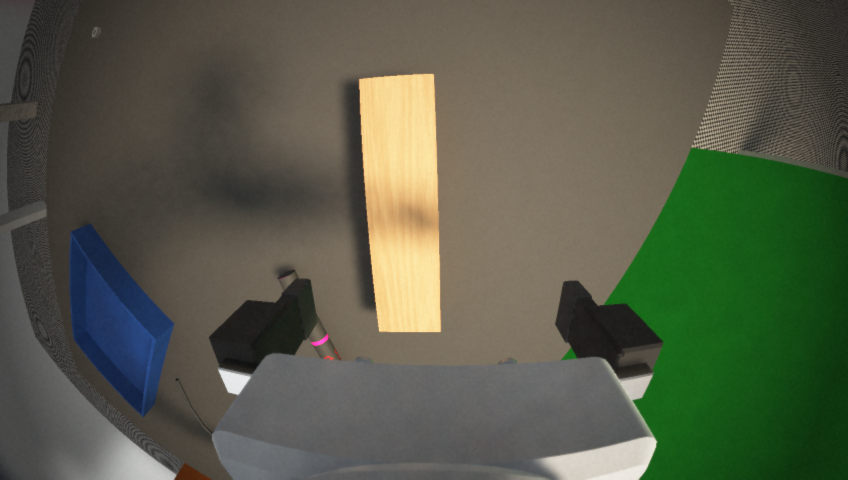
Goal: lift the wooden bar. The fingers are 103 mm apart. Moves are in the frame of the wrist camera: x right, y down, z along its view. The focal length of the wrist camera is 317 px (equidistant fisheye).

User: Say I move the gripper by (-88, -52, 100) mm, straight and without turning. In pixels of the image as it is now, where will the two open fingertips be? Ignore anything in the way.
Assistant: (255, 207) and (379, 204)

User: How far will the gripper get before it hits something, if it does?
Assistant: About 106 mm

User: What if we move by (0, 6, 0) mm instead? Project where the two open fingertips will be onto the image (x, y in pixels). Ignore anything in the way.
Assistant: (315, 315) and (557, 318)

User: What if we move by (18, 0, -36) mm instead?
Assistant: (329, 325) and (643, 319)

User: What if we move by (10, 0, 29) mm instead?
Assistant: (352, 291) and (553, 292)

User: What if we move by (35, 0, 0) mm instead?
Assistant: (395, 303) and (624, 298)

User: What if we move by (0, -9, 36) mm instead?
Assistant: (336, 272) and (531, 274)

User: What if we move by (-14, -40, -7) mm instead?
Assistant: (277, 205) and (536, 204)

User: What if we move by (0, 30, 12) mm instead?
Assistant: (326, 358) and (543, 361)

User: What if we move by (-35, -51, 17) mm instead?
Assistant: (261, 190) and (471, 185)
